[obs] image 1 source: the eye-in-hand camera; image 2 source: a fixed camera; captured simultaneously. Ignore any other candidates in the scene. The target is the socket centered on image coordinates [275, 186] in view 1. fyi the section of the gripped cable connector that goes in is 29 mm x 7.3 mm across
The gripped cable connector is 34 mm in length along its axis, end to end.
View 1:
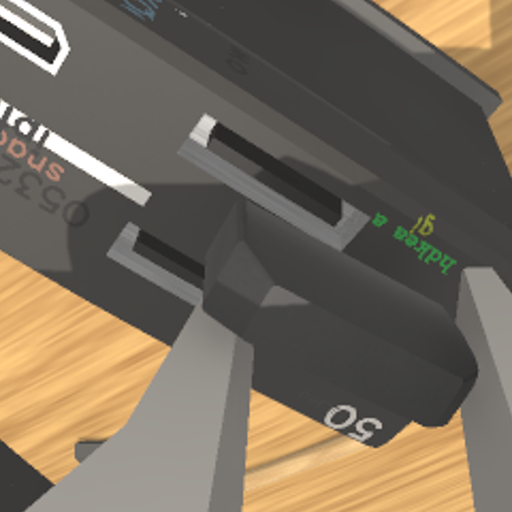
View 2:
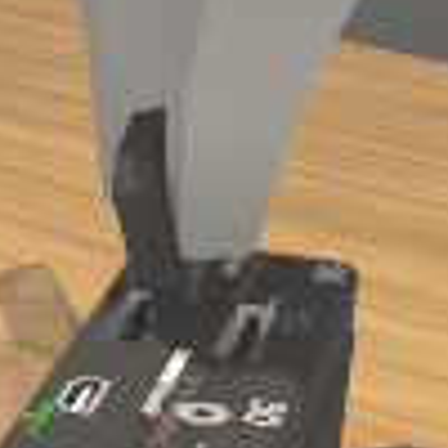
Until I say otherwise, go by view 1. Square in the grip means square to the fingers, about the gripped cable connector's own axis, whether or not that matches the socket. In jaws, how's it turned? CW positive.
+31°

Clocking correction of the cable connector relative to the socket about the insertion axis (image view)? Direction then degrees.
CW 4 deg

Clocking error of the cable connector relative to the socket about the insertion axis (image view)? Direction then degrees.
CCW 4 deg

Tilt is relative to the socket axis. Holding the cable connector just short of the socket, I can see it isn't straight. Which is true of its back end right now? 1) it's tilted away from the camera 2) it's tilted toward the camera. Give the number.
2

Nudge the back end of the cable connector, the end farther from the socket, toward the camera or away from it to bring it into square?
Away from it

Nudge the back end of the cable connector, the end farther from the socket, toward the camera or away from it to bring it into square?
Away from it

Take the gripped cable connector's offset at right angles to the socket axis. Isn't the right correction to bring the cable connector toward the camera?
Yes

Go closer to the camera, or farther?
Closer.

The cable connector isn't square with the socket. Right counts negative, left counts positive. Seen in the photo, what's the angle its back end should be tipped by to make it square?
5°

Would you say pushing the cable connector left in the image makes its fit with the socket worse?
No

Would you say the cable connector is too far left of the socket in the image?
No
